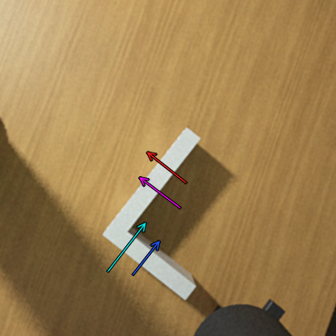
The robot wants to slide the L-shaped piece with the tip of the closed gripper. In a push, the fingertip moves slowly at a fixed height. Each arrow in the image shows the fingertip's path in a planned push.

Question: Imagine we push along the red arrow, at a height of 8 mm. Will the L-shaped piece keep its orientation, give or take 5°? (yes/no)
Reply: no
